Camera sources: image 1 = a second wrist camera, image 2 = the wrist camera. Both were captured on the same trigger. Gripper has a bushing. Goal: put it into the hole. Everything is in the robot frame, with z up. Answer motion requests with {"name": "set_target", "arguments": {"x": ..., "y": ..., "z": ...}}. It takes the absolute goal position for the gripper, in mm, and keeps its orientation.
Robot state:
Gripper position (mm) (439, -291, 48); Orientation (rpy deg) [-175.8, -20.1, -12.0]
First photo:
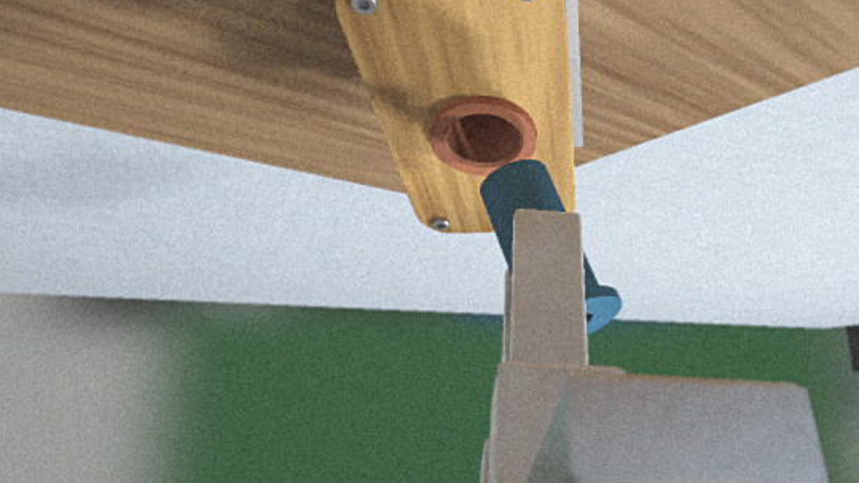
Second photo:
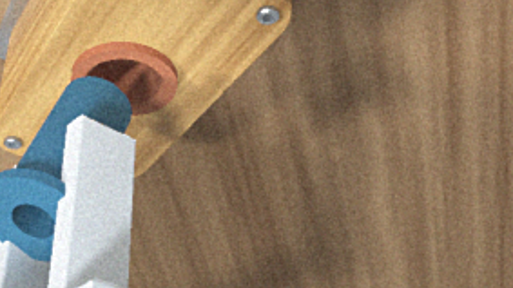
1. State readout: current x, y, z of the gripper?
(439, -291, 48)
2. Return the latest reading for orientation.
[-175.8, -20.1, -12.0]
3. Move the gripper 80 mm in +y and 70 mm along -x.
{"name": "set_target", "arguments": {"x": 369, "y": -211, "z": 48}}
